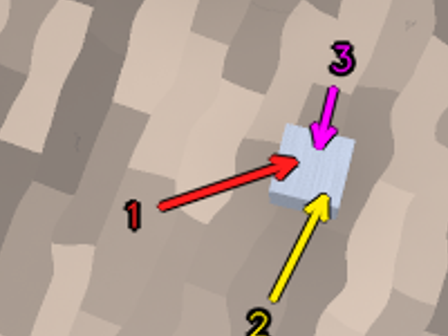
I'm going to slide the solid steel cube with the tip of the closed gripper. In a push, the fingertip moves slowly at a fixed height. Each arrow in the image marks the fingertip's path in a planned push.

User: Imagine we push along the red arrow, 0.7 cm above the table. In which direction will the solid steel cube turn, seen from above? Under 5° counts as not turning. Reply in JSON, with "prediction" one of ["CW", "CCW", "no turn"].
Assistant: {"prediction": "CW"}
